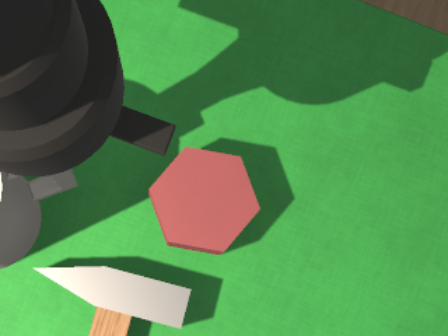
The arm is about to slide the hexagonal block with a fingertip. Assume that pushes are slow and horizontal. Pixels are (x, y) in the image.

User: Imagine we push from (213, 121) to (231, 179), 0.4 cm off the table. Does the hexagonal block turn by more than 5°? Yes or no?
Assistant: Yes
